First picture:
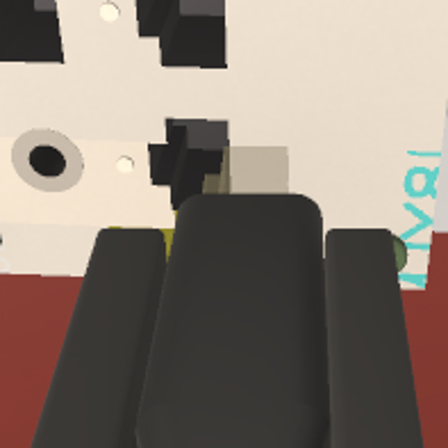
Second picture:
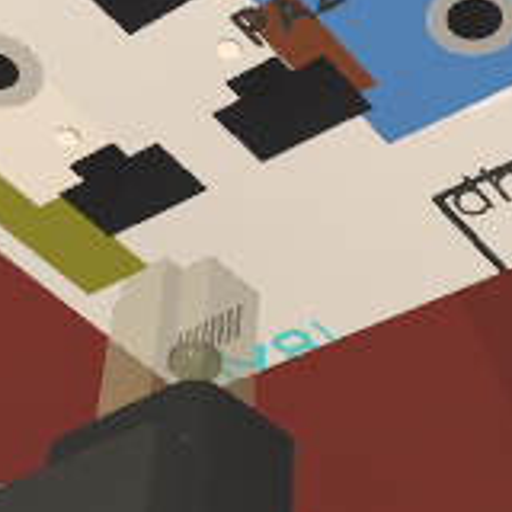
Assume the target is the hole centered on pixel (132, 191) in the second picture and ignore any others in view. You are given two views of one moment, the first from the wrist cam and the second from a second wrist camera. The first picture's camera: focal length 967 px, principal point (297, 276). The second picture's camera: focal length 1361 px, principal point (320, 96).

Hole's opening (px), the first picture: (199, 166)
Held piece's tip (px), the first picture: (257, 193)
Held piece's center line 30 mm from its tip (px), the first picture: (244, 375)
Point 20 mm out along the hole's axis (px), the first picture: (174, 267)
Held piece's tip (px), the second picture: (186, 297)
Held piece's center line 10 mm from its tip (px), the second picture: (176, 391)
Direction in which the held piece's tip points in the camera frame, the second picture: [0.01, -0.69, 0.73]
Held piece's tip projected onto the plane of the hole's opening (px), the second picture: (196, 231)
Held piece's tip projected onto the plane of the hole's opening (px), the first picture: (262, 157)
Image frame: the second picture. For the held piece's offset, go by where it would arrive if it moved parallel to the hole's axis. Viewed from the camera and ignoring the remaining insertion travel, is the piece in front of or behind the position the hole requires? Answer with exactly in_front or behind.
behind
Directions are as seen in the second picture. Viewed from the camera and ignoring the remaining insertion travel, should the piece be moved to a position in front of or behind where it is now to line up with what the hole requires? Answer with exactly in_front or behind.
in_front
